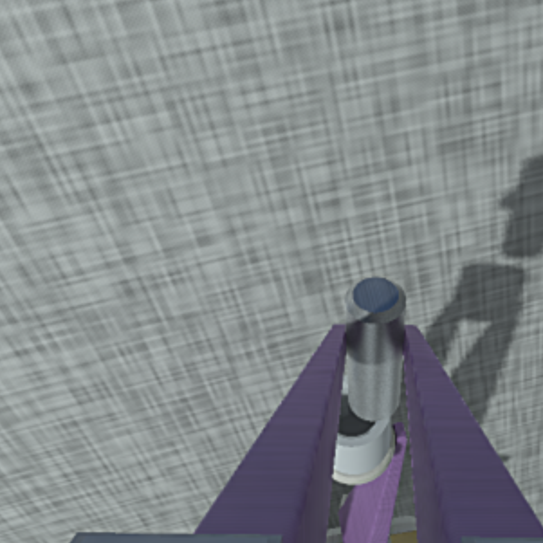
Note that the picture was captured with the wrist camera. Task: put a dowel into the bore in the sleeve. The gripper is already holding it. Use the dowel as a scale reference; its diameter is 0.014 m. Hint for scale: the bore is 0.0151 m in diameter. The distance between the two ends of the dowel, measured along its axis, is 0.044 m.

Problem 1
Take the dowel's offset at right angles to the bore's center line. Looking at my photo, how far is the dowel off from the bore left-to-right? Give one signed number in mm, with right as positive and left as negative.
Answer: +6.1 mm
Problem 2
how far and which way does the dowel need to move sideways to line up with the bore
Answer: 6.1 mm left
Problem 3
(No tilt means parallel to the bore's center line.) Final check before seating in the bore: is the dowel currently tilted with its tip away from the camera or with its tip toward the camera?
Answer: It is tilted with its tip 4.4° toward the camera.
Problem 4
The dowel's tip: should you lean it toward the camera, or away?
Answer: away
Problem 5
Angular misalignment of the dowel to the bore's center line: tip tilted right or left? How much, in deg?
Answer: 1.7° left
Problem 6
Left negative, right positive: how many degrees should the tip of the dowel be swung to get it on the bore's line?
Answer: 1.7°
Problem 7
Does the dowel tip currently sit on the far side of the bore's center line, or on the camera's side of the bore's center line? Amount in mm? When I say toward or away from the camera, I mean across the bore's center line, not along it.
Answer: 2.2 mm to the camera's side
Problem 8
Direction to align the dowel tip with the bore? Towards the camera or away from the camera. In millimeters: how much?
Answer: 2.2 mm away
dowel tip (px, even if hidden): (374, 400)
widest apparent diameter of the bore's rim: 53 px
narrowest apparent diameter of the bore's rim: 49 px
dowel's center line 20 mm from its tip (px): (374, 357)
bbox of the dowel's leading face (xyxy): [354, 384, 393, 418]
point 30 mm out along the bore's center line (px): (347, 353)
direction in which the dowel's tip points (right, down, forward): [-0.02, 0.75, 0.66]
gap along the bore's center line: 8.4 mm
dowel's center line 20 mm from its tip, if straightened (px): (372, 363)
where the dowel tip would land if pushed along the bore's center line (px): (374, 414)
